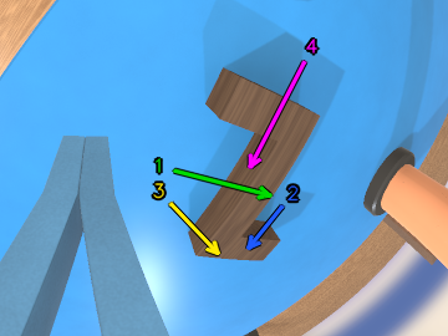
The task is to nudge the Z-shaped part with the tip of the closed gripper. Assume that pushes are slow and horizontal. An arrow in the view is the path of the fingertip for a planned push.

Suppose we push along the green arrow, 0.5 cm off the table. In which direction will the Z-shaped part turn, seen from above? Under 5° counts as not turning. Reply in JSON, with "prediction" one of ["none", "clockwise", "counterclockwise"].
{"prediction": "counterclockwise"}
